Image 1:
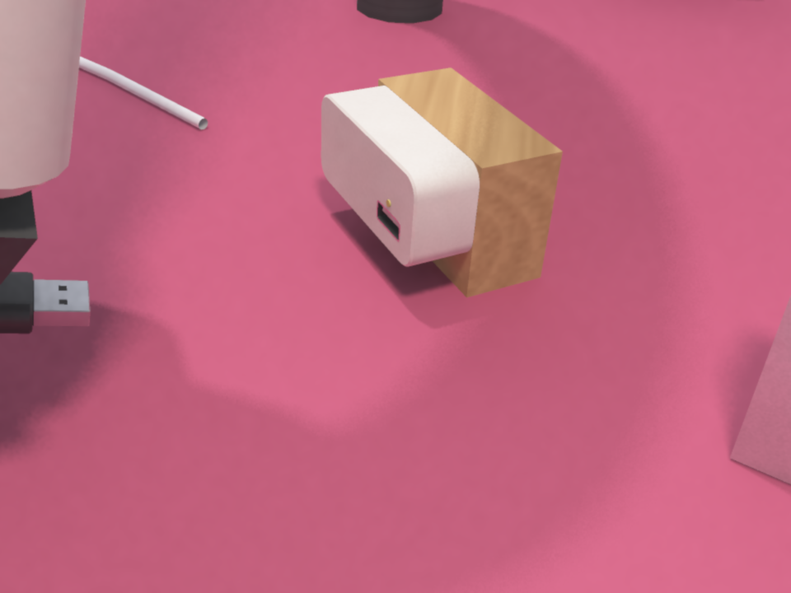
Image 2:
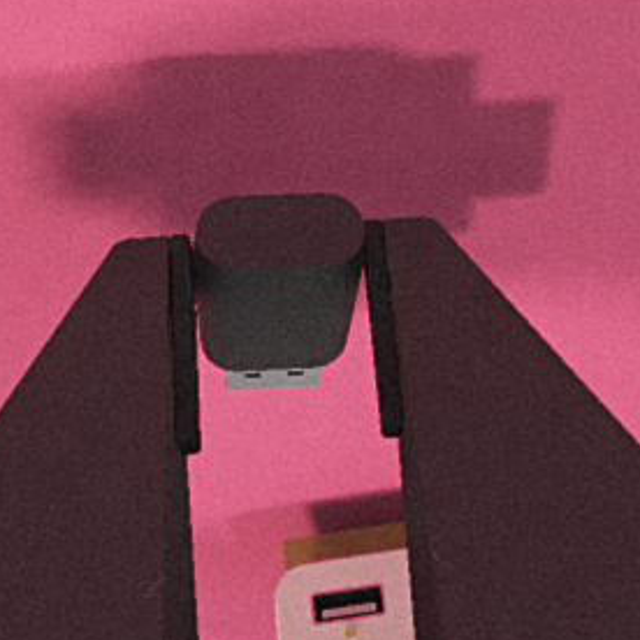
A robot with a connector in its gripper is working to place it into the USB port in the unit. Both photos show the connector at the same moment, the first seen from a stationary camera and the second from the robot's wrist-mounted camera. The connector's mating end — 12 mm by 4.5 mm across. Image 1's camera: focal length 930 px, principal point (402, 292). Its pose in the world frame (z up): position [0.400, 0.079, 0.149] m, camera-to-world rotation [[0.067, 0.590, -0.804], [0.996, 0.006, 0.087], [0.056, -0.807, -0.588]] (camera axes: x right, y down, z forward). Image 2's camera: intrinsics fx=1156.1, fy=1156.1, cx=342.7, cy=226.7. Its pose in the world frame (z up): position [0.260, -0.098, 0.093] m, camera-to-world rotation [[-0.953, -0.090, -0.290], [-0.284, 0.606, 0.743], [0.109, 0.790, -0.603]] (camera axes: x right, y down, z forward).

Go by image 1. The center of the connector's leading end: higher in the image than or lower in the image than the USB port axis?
lower
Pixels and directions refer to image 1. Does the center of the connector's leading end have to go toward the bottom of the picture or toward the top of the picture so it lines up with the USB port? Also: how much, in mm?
up, 3.4 mm
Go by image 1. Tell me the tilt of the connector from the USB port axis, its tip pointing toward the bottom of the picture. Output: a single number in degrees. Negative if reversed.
15
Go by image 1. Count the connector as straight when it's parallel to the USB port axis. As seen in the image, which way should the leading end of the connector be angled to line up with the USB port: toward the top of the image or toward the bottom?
top
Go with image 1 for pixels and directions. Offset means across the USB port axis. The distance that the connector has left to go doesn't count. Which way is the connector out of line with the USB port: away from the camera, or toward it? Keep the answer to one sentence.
It is out of line away from the camera.
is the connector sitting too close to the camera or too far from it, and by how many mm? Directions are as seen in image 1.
too far from the camera, 2.3 mm
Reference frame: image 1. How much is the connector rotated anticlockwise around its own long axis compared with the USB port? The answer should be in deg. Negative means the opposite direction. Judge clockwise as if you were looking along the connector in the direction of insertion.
-2
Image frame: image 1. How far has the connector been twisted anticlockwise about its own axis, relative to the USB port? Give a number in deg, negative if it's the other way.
-2
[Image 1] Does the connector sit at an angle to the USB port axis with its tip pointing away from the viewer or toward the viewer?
toward
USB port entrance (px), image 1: (388, 220)
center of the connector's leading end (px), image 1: (88, 303)
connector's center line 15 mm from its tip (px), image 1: (18, 302)
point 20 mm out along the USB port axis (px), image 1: (317, 236)
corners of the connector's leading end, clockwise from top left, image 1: (88, 280), (90, 311), (89, 327), (87, 295)
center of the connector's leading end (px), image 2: (272, 372)
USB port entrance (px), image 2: (347, 604)
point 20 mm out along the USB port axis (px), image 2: (333, 564)
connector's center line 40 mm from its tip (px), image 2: (280, 232)
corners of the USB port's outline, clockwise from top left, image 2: (312, 595), (380, 585), (384, 612), (314, 623)
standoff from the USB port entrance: 77.1 mm
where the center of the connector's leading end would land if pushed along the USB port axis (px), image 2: (344, 581)
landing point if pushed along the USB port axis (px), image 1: (387, 234)
